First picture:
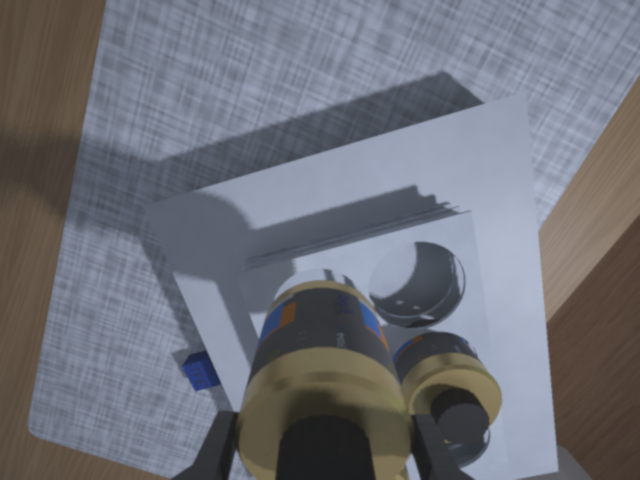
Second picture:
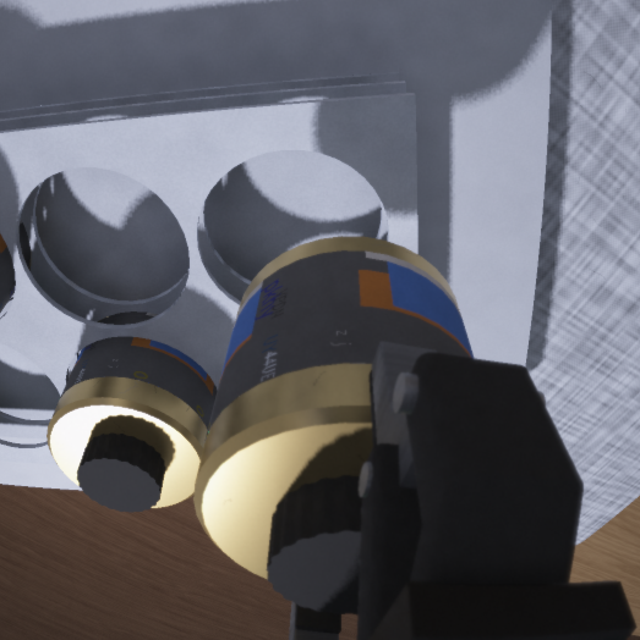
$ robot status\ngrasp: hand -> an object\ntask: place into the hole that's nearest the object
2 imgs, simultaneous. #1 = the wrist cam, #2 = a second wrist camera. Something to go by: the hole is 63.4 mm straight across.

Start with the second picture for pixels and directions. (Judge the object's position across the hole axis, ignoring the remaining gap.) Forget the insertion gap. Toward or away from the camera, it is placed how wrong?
Too far away from the camera
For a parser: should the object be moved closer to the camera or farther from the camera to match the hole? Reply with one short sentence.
It should be moved closer to the camera.
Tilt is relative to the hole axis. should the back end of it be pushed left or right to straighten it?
right
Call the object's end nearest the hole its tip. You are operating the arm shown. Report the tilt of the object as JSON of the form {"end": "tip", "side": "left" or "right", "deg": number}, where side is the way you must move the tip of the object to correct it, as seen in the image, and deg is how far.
{"end": "tip", "side": "left", "deg": 4}
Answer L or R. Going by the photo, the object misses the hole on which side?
R
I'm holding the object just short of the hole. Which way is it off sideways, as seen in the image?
Right.
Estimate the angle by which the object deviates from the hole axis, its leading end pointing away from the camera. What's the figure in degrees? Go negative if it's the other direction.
1
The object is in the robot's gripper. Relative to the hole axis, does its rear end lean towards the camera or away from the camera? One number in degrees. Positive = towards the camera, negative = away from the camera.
1
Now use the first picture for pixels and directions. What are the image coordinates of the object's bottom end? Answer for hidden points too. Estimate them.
(321, 329)
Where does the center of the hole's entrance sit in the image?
(319, 312)
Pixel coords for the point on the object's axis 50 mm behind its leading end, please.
(323, 412)
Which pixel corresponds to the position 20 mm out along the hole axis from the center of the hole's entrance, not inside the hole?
(319, 328)
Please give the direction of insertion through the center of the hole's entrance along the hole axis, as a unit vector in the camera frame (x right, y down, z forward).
[0.01, -0.28, 0.96]
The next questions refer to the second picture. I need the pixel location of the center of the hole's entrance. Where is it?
(292, 241)
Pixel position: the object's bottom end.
(348, 331)
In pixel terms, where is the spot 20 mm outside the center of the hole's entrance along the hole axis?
(293, 272)
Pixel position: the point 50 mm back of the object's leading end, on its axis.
(351, 472)
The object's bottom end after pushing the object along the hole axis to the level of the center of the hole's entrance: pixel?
(337, 250)
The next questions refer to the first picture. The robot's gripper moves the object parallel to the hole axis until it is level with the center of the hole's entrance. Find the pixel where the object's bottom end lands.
(320, 291)
